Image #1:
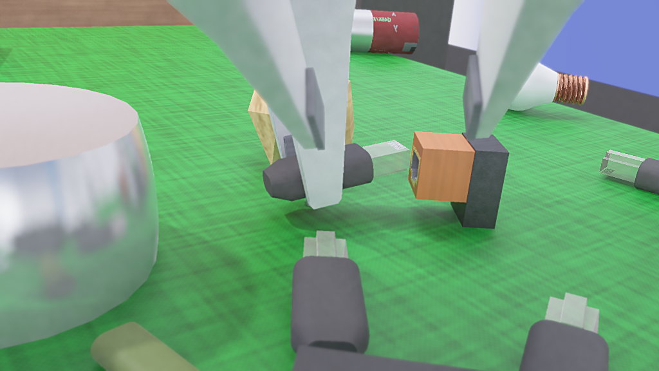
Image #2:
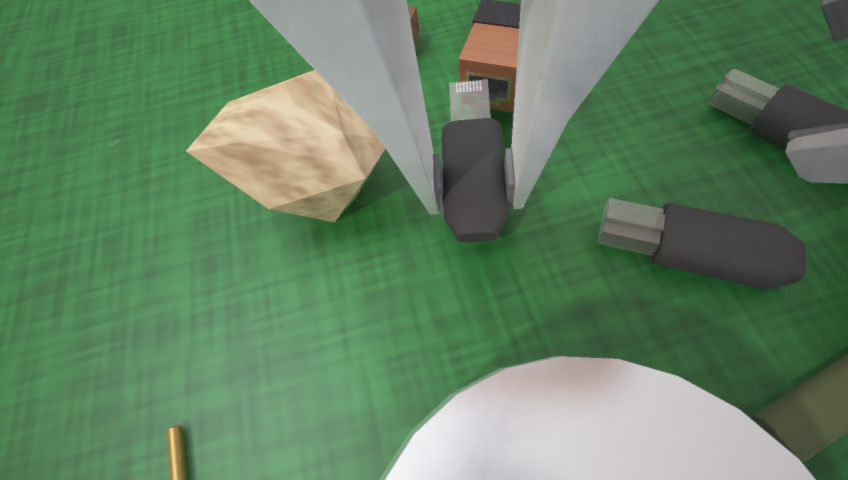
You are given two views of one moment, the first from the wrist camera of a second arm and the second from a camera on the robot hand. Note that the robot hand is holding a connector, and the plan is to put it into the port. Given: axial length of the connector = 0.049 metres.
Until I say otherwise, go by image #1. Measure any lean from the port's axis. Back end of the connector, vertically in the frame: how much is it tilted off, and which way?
15°, down
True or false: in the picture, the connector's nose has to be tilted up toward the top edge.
False
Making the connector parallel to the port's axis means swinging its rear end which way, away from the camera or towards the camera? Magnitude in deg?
15 deg away
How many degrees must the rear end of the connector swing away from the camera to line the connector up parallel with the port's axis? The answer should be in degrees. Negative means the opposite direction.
15
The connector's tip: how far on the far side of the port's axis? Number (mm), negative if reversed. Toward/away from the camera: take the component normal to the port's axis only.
4
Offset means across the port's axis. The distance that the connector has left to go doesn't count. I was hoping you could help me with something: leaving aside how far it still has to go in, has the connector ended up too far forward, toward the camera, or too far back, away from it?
back
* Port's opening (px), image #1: [415, 164]
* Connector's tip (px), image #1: [403, 153]
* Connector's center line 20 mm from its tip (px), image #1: [350, 165]
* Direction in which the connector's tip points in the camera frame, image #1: [0.93, -0.22, 0.29]
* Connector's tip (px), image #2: [468, 87]
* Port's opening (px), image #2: [488, 87]
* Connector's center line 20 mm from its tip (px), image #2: [471, 144]
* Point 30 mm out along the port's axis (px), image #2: [460, 160]
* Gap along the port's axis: 4 mm
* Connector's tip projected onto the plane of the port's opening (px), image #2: [471, 79]
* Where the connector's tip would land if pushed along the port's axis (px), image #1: [413, 154]
